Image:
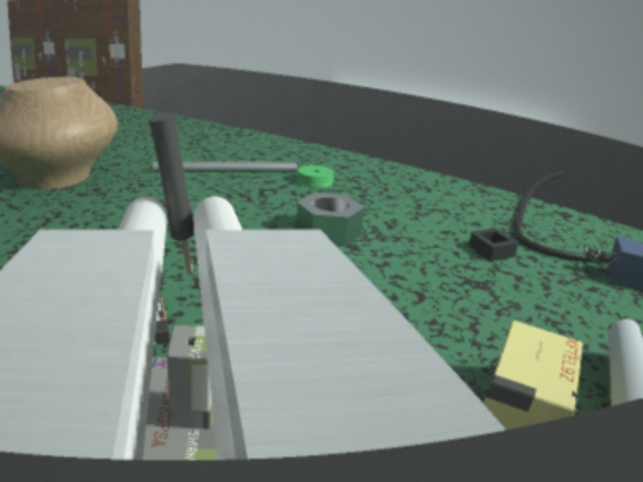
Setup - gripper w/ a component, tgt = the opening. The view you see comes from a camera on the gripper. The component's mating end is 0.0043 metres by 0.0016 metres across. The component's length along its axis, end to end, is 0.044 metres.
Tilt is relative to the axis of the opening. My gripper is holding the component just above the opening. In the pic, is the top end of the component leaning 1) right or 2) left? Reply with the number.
2

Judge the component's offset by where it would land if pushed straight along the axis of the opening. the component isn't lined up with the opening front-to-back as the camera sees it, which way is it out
back, away from the camera
